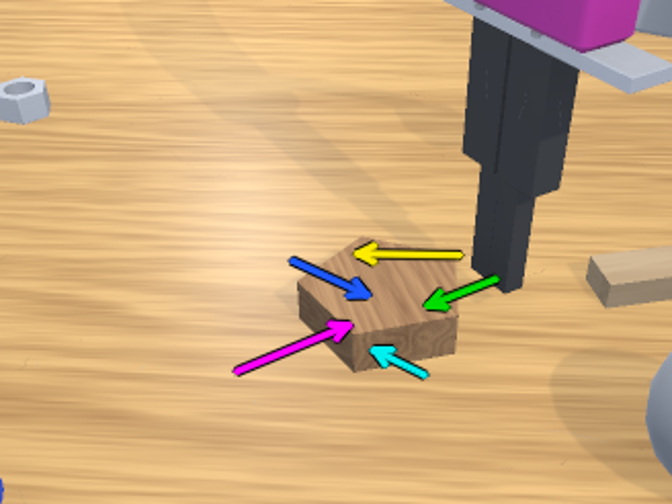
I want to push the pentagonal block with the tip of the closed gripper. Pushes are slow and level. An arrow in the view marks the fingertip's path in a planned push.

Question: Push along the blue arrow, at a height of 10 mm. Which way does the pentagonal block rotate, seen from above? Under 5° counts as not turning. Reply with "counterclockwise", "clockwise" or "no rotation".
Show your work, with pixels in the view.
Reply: The push goes from (292, 260) to (366, 294).
In the view, it goes mostly right.
The center of mass is at (384, 301).
The push's line passes through the center of mass.
Pushing right, through the center of mass, slides it with almost no turn.
Answer: no rotation
